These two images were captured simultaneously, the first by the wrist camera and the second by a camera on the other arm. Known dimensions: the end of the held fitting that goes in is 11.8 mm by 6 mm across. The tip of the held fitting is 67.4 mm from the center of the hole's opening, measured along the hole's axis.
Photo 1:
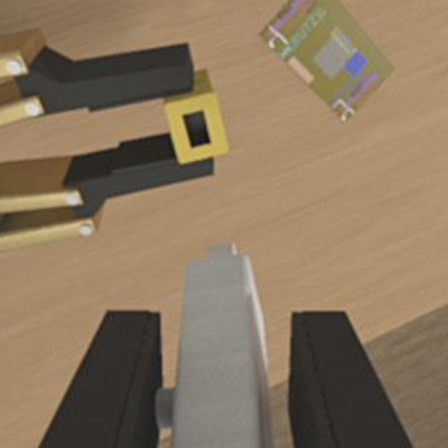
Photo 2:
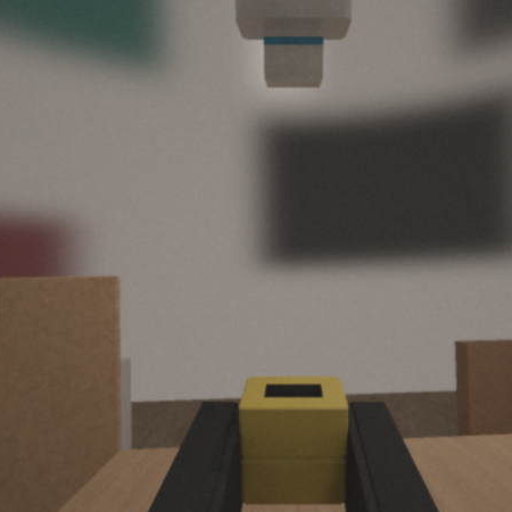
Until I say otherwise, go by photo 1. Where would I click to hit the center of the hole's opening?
(196, 129)
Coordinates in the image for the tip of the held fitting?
(225, 262)
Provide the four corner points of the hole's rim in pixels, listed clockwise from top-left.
(181, 114), (203, 109), (211, 143), (190, 148)
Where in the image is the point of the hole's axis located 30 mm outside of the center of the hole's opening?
(206, 176)
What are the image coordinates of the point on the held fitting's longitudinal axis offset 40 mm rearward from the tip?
(226, 431)
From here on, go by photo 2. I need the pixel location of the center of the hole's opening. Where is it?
(293, 390)
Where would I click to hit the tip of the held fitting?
(293, 84)
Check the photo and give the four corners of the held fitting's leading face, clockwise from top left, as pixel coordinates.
(265, 81), (321, 82), (319, 87), (267, 87)
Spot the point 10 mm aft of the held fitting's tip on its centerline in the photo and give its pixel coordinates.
(293, 30)
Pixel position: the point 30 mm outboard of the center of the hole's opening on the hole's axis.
(293, 263)
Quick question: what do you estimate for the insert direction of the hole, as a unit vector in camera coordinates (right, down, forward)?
[0.00, 0.99, 0.15]
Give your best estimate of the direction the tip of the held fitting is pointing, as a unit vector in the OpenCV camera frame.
[0.00, 0.96, 0.29]
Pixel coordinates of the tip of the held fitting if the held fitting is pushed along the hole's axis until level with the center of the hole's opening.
(293, 390)
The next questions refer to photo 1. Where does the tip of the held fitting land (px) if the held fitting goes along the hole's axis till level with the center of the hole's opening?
(197, 129)
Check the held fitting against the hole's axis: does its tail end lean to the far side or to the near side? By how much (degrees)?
0 degrees
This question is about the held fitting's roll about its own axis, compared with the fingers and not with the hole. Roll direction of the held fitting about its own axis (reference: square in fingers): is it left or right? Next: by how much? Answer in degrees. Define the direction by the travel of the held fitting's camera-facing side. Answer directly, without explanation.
Left, 11 degrees
